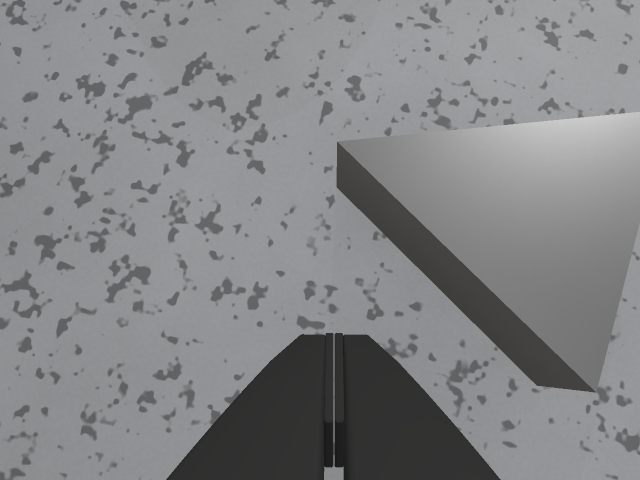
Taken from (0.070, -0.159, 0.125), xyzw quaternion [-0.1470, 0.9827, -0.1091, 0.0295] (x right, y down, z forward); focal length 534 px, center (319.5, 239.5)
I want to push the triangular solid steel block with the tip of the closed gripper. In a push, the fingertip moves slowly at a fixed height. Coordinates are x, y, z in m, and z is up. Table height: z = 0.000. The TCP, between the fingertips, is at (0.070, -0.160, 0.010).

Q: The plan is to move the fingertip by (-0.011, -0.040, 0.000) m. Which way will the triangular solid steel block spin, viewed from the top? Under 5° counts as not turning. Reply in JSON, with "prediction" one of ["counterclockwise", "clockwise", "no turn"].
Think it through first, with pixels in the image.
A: The push goes from (334, 355) to (433, 194).
In the image, it goes mostly up.
The center of mass is at (507, 226). Projected to the push's height, it's at (501, 230).
The push's line passes left of the center of mass.
Pushing up, left of the center of mass, turns it clockwise.
Answer: {"prediction": "clockwise"}

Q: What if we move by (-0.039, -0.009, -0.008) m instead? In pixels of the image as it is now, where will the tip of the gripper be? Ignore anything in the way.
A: (511, 369)

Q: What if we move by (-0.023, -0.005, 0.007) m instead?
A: (457, 364)
